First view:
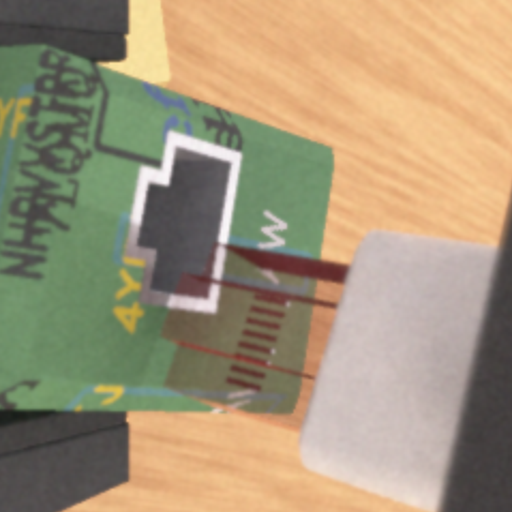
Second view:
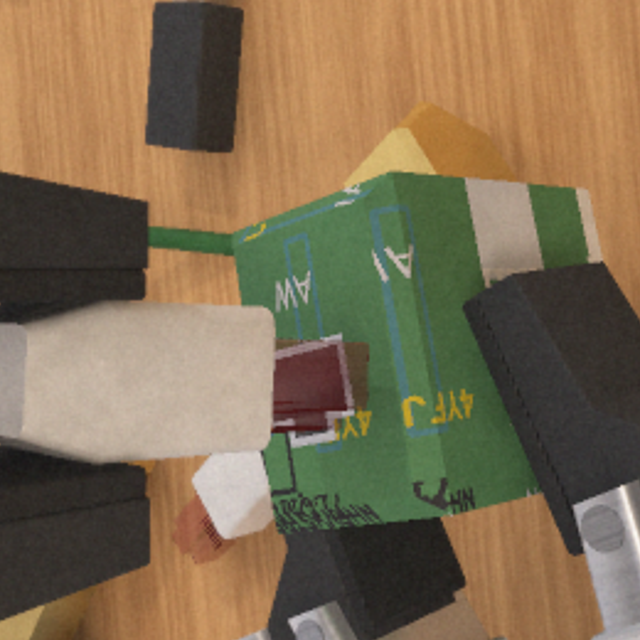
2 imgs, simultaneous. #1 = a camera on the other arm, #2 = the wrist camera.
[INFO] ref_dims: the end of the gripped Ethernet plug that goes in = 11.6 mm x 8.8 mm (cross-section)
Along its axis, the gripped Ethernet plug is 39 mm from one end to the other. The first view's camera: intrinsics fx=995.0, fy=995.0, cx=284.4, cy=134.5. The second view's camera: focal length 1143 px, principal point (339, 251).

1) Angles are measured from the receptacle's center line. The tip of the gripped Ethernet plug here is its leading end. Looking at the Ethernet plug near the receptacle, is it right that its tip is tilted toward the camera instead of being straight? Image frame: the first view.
Yes

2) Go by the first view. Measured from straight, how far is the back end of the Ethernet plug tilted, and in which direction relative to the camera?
2.9°, away from the camera

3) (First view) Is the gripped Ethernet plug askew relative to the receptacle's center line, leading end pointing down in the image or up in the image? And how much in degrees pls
1.8° up

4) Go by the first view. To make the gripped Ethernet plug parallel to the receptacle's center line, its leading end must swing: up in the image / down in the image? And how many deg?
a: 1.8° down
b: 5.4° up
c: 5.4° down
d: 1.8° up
a

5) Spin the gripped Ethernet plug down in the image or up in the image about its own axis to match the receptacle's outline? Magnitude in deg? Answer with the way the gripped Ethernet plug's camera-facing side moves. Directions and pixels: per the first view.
12.7° down

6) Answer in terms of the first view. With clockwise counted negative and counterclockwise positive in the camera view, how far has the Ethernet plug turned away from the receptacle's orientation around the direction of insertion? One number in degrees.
-12.7°
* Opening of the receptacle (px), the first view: (192, 224)
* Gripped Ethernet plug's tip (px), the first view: (212, 324)
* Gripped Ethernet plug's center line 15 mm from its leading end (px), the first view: (371, 362)
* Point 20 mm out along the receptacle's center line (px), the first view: (393, 245)
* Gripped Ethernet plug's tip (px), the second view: (327, 372)
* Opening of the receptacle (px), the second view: (304, 384)
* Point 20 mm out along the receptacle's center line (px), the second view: (157, 399)
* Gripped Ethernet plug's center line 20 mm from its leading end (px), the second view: (175, 375)
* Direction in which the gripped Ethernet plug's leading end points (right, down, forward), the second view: [0.68, 0.07, 0.73]
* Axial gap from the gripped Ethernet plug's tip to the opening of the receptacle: 0.4 cm
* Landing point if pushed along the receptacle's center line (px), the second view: (353, 370)
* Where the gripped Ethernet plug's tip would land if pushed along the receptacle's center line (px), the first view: (178, 317)

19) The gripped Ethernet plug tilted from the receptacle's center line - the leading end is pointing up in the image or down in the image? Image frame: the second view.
Down

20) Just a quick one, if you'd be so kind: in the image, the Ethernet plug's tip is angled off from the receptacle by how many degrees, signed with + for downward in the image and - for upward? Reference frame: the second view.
+3.1°
